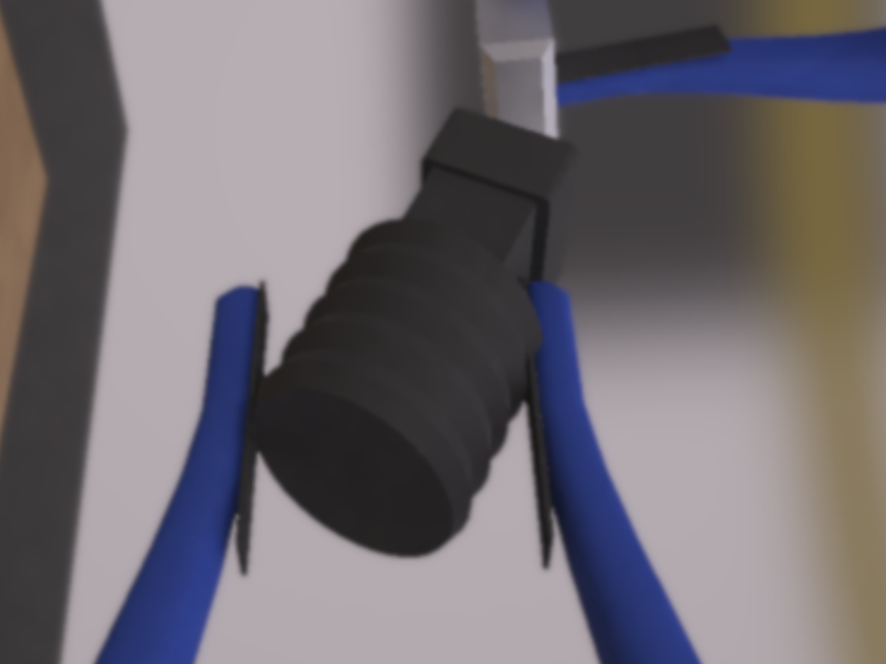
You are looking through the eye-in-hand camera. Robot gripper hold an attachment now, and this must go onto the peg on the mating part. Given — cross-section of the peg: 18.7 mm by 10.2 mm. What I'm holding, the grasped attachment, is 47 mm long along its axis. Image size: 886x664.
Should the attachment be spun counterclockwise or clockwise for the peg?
Counterclockwise

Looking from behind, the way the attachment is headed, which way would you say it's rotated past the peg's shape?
Clockwise.

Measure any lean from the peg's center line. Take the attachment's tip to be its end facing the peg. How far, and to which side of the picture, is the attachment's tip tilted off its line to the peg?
27° to the right

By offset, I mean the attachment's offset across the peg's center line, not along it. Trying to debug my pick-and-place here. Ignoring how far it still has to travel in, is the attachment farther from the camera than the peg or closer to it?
Farther

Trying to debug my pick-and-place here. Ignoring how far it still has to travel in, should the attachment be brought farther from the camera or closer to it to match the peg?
Closer

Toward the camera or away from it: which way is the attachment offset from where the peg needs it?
Away

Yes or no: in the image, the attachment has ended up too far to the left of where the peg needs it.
Yes

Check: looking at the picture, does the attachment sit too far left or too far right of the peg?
Too far left

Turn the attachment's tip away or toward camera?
away
